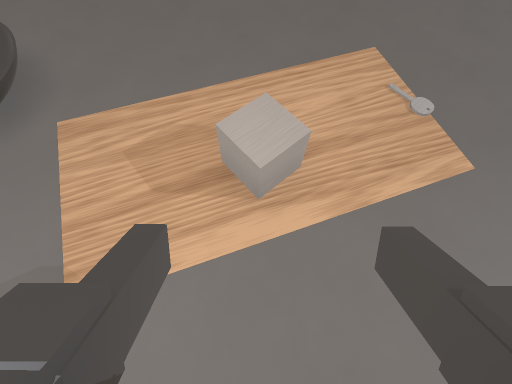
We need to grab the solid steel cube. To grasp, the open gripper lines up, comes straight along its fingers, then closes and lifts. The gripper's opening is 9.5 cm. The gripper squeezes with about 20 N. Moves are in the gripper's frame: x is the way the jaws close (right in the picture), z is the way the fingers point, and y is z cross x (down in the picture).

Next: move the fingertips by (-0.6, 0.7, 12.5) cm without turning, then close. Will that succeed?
No

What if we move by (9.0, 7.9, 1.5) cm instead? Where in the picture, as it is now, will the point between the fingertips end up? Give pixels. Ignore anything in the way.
(413, 348)

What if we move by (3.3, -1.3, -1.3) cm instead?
(359, 234)
